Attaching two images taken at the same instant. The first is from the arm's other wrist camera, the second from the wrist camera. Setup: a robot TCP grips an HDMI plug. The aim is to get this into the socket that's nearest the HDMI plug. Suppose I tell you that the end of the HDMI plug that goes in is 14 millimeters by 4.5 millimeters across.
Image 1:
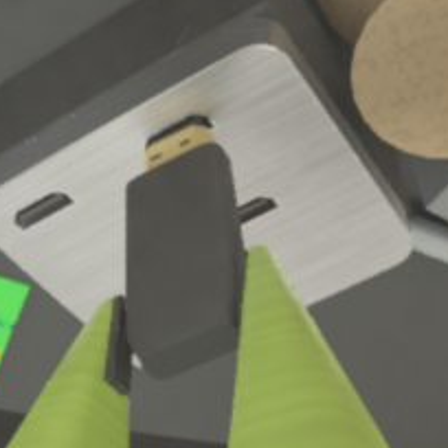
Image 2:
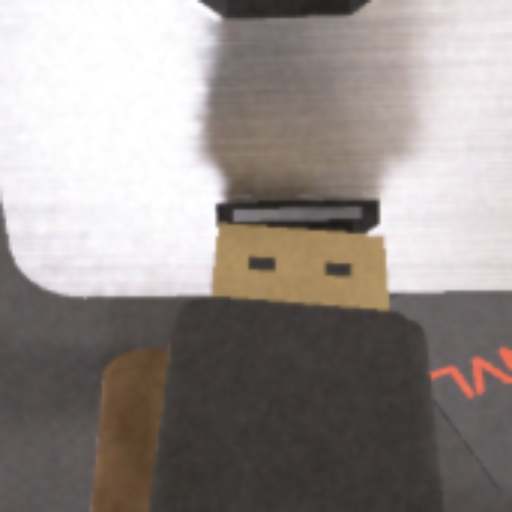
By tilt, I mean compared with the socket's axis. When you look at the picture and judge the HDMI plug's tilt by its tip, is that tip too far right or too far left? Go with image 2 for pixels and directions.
The tip is too far right.

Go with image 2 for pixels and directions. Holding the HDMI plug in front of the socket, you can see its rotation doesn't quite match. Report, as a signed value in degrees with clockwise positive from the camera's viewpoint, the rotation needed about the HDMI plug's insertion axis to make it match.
-4 degrees
